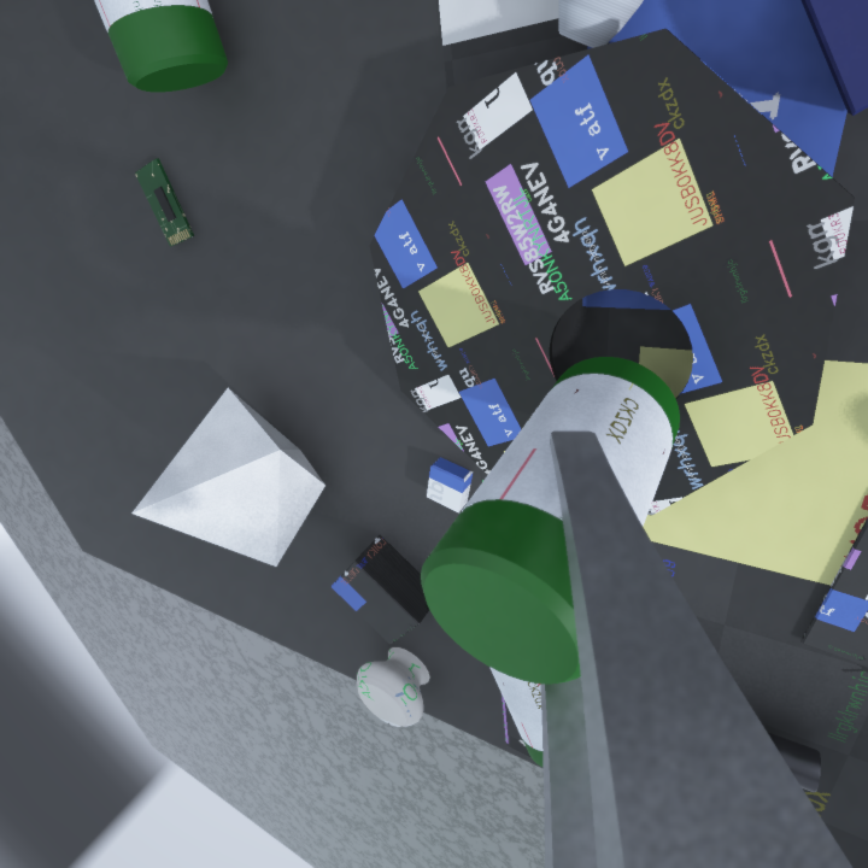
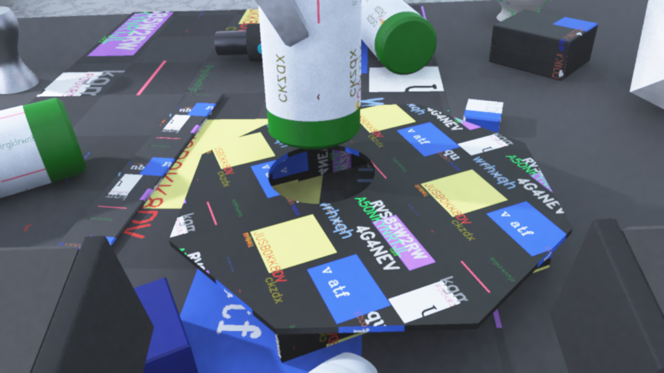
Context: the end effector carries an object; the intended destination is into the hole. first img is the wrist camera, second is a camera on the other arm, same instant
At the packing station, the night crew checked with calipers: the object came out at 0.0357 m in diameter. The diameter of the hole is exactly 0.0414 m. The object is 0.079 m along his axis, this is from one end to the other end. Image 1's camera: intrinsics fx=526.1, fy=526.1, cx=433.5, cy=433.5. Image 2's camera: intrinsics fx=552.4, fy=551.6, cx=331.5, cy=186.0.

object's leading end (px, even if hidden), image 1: (614, 409)
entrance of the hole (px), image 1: (616, 358)
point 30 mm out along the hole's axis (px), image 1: (586, 402)
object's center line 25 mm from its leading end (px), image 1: (586, 460)
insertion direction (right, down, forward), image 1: [0.51, -0.47, 0.72]
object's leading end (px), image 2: (314, 131)
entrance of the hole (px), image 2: (321, 171)
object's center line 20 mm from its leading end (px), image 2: (312, 82)
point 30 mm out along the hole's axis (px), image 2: (316, 101)
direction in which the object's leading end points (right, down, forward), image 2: [0.02, 0.87, 0.49]
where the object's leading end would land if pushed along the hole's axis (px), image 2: (316, 157)
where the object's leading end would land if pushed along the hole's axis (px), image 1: (624, 392)

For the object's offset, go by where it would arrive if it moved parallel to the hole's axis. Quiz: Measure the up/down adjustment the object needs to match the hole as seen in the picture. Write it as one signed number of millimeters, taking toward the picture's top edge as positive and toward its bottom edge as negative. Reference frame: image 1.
+10.1 mm

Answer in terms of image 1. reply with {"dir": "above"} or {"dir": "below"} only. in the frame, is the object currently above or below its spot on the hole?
{"dir": "below"}

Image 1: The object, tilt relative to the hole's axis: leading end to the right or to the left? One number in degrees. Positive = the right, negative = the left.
0

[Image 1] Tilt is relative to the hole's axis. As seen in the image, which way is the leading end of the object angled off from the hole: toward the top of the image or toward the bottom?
top

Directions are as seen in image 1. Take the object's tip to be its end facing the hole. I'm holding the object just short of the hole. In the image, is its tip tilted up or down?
Up

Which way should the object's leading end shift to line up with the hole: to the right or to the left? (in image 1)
left

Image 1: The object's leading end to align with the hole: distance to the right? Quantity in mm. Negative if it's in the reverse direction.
-4.3

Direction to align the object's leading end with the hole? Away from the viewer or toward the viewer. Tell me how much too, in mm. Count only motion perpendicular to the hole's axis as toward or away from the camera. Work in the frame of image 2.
10.8 mm toward

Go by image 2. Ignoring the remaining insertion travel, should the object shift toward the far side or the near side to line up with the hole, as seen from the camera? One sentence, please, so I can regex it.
It should shift toward the near side.
